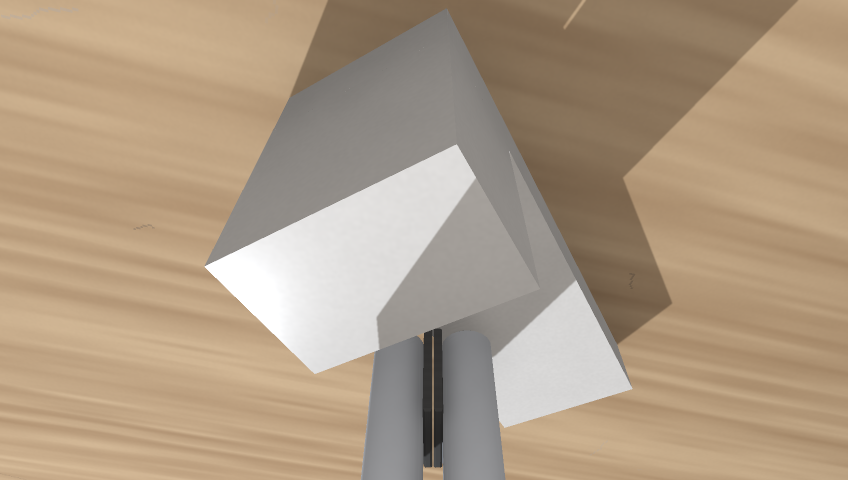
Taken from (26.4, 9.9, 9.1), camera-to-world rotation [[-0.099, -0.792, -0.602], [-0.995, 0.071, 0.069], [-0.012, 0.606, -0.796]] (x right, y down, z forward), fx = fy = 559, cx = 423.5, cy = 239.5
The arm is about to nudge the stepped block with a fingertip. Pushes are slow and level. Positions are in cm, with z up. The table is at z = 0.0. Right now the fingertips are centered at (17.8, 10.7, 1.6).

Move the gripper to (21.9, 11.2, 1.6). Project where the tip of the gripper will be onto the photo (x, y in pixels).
(374, 185)

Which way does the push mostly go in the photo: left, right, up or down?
up

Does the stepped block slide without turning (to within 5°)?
No
